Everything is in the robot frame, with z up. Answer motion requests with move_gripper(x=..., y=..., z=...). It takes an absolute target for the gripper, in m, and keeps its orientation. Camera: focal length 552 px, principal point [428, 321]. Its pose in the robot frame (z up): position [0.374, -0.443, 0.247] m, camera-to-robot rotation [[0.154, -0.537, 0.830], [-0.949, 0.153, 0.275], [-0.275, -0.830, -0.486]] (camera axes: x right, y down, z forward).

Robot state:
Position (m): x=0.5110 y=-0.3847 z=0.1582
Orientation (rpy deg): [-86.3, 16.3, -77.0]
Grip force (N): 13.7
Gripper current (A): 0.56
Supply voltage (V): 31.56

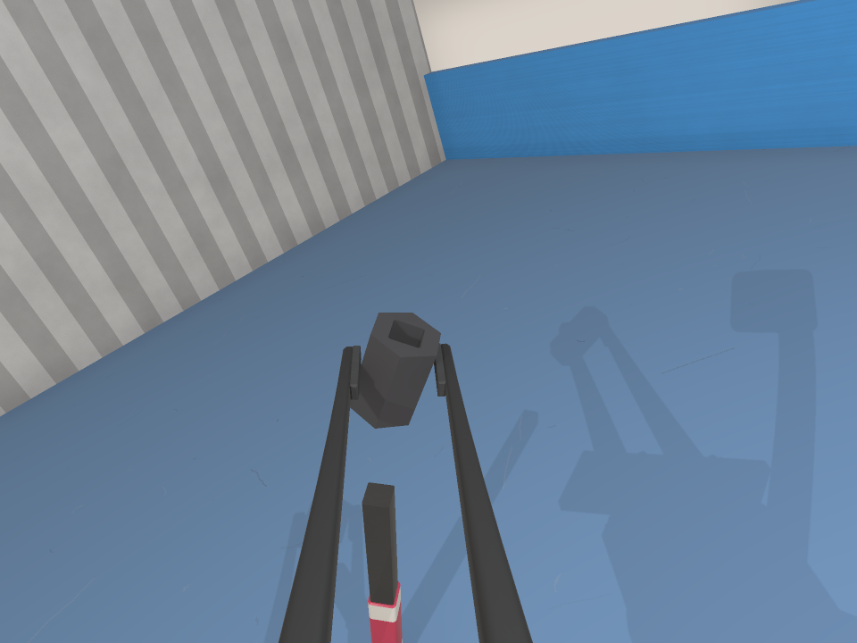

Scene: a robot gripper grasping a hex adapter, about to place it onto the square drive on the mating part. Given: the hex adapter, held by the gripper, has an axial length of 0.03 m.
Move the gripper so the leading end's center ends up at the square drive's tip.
move_gripper(x=0.5015, y=-0.3750, z=0.1270)
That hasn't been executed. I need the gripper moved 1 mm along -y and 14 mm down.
move_gripper(x=0.5110, y=-0.3857, z=0.1442)
